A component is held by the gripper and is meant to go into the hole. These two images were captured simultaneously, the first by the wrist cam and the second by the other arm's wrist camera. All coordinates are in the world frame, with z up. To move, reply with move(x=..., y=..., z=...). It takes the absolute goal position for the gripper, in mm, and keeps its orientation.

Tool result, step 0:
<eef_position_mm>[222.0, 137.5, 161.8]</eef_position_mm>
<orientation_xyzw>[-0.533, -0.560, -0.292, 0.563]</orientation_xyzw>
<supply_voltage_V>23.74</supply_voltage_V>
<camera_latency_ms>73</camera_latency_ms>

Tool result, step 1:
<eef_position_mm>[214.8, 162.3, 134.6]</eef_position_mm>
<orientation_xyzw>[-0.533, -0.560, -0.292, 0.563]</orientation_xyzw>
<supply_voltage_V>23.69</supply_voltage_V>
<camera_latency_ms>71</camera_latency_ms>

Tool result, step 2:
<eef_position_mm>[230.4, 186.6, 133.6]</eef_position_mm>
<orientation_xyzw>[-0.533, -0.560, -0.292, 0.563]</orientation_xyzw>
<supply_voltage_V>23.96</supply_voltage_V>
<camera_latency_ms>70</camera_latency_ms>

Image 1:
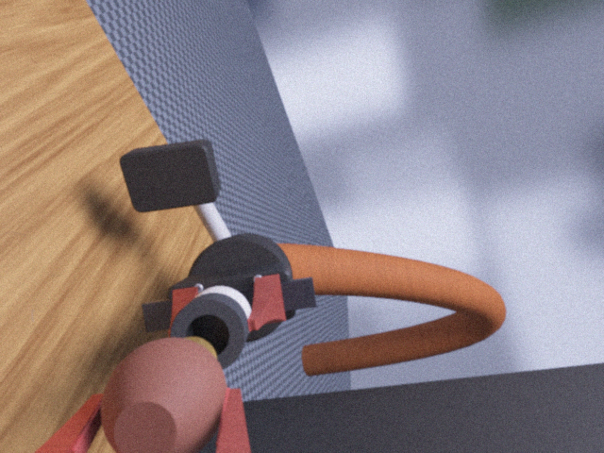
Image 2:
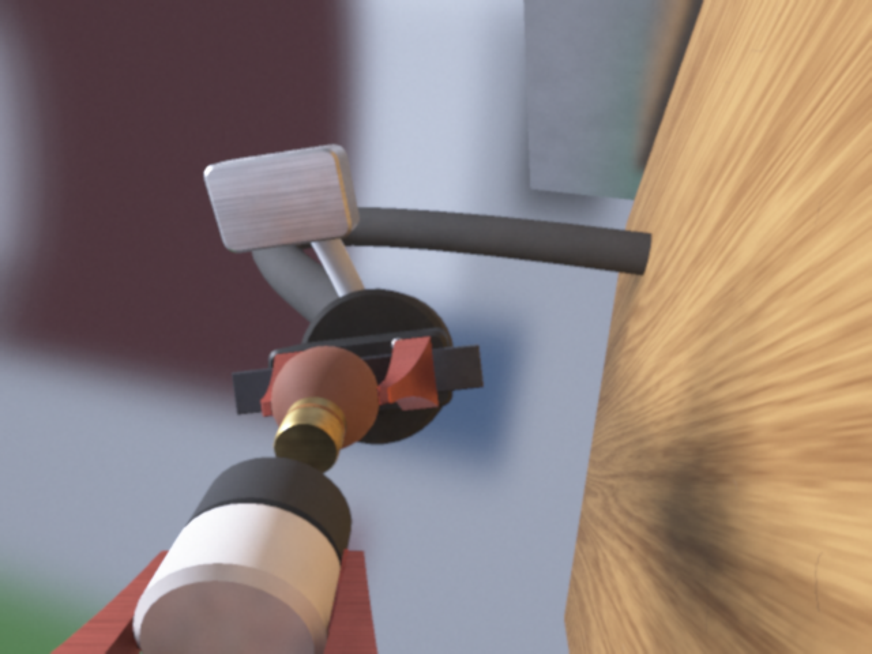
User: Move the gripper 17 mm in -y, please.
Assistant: move(x=230.4, y=169.6, z=133.6)

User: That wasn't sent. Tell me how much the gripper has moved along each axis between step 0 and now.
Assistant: [8.4, 49.1, -28.2]
